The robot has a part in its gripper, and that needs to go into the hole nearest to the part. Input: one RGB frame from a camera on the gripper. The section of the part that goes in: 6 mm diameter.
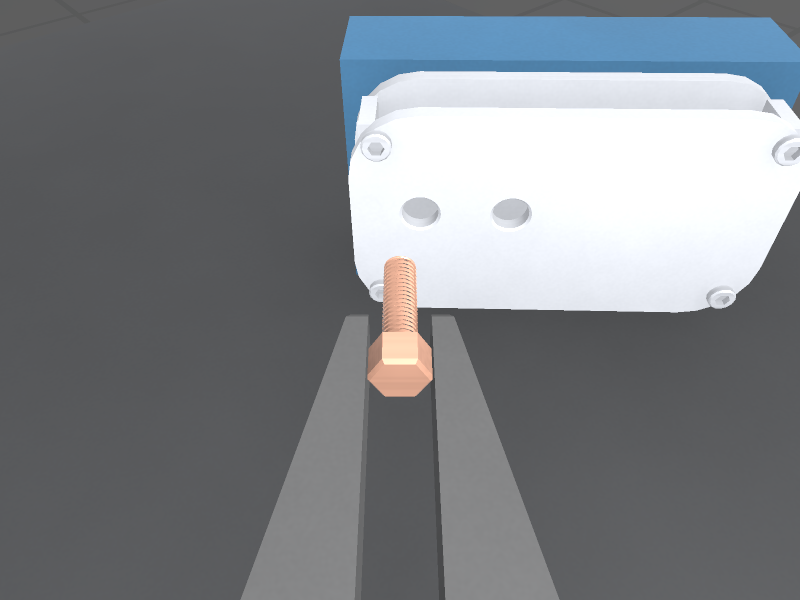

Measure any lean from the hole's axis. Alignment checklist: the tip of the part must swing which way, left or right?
right
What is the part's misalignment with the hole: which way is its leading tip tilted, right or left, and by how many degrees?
Left, 2 degrees
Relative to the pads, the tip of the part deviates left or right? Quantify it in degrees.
0°
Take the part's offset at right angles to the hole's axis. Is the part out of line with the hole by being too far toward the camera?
No
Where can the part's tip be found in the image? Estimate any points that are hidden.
(400, 267)
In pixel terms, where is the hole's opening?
(420, 214)
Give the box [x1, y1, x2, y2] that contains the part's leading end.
[384, 255, 415, 278]
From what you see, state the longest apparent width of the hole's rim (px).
36
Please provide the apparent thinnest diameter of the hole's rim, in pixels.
29
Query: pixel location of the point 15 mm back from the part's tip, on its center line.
(400, 328)
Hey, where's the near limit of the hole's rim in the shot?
(420, 199)
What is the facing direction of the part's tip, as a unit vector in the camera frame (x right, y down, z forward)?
[0.00, -0.72, 0.70]
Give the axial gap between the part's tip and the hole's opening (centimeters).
1.3
